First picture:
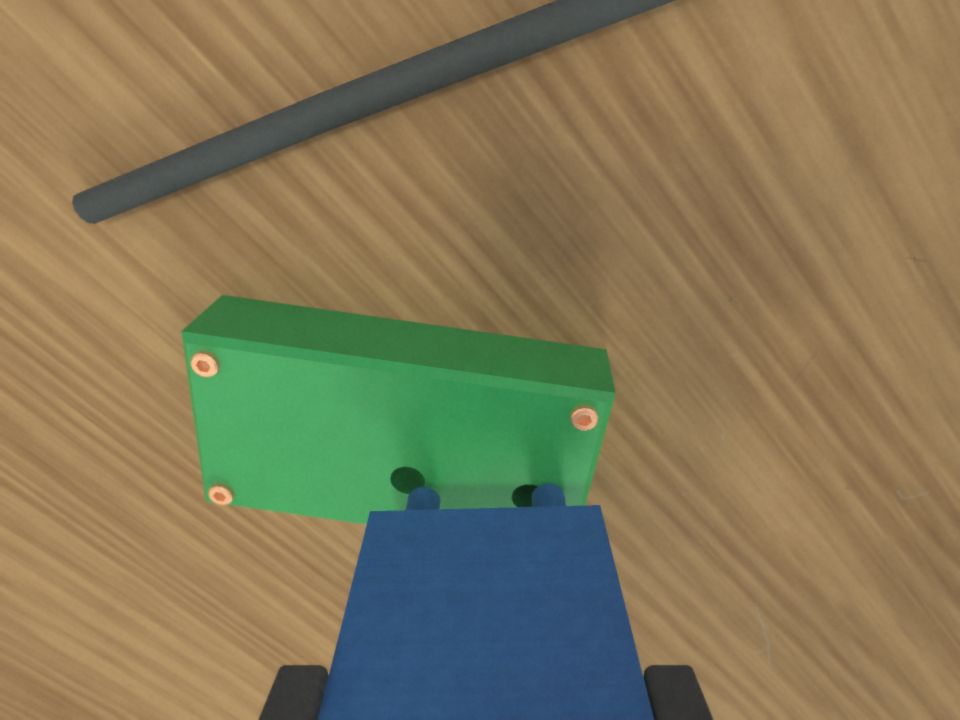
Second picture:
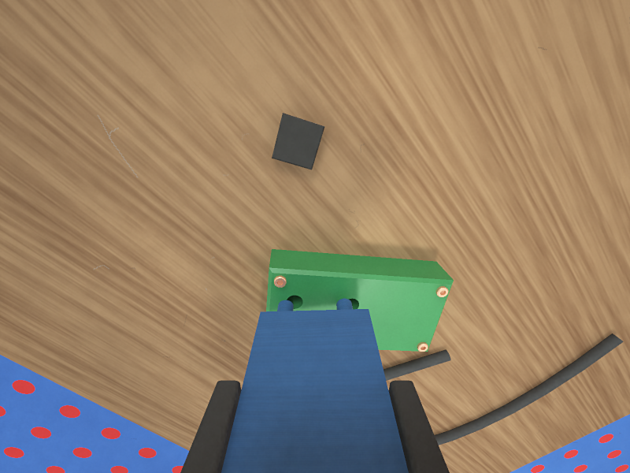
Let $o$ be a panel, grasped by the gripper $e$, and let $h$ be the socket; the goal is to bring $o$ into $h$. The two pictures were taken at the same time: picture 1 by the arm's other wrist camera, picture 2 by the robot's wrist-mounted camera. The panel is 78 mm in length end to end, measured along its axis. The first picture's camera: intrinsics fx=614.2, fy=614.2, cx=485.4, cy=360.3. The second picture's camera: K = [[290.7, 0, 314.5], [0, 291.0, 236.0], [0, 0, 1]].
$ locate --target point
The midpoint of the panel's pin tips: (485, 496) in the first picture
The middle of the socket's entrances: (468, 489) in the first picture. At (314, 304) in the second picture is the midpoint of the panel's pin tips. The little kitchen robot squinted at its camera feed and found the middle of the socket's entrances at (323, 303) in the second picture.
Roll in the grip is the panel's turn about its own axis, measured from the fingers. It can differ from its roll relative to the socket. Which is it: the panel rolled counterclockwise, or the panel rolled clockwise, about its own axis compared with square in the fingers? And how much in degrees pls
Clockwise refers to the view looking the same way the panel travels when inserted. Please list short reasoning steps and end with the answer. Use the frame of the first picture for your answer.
Across its tip, its midline runs from (408, 498) to (563, 494)
Square in the fingers, that would run from (408, 496) to (563, 496)
So it's rolled about 2° counterclockwise
So: Counterclockwise, 2 deg
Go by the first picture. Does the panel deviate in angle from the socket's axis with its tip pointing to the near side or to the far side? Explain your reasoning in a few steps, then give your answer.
If it were straight, the panel would be seen about 42° from end-on
It's seen about 39° from end-on
Its rear end leans 42 - 39 = 3° to the near side, so its tip points to the far side
So: Far side
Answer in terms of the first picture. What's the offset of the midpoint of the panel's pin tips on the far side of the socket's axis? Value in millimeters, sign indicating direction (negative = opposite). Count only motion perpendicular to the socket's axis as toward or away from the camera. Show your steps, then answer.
The first picture: tip at (485, 496), socket at (468, 489)
The second picture: tip at (314, 304), socket at (323, 303)
Let g be the gap along the axis, d the offset away from the first picture's camera, and s the offset to the right in the first picture
s ≈ 4.1 mm
In the first picture it looks 1.1 mm out along the axis: 0.66 g + 0.75 d - 0.02 s = 1.1
In the second picture it looks -0.2 mm out along the axis: 0.61 g - 0.77 d - 0.19 s = -0.2
Solving: g = 1.4 mm, d = 0.4 mm
So: 0.4
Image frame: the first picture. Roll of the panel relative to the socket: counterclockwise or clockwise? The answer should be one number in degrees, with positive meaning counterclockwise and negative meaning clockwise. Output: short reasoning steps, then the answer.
Across its tip, its midline runs from (408, 498) to (563, 494)
Matched to the socket, that would run from (408, 489) to (562, 504)
So it's rolled about 9° counterclockwise
So: 9
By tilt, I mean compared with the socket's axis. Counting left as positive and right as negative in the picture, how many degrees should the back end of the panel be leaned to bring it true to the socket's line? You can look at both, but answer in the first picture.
4°
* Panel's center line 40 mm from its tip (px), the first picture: (486, 654)
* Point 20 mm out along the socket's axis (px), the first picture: (458, 557)
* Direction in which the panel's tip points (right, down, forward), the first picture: [0.00, -0.45, 0.89]
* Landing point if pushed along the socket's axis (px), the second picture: (314, 302)
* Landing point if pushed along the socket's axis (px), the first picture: (486, 492)
